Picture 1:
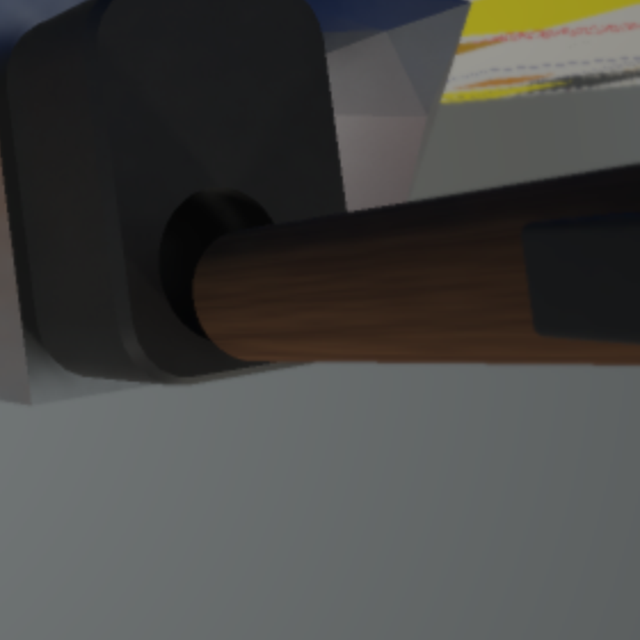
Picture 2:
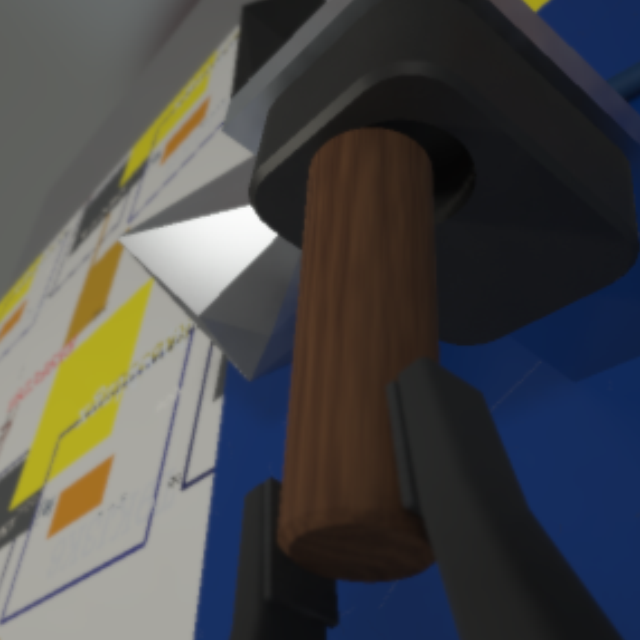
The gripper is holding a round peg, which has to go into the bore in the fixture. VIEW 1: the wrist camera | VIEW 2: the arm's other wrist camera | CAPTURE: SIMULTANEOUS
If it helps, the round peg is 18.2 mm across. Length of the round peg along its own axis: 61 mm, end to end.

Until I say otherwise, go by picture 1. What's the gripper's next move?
Tilt the round peg's back end 3° down in the image and 3° away from the camera, pivoting on its tip. Shift the round peg 4 mm up in the image and 2 mm towards the camera. Then guide it straight in.
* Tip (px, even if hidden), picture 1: (242, 295)
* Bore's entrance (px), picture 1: (223, 264)
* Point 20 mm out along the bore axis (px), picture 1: (370, 255)
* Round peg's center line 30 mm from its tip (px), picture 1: (479, 277)
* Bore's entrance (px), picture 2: (401, 178)
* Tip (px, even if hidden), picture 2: (370, 171)
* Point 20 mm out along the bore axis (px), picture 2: (390, 279)
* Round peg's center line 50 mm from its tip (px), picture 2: (362, 467)
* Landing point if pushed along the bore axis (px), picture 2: (370, 168)
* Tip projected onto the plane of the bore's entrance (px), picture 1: (238, 296)
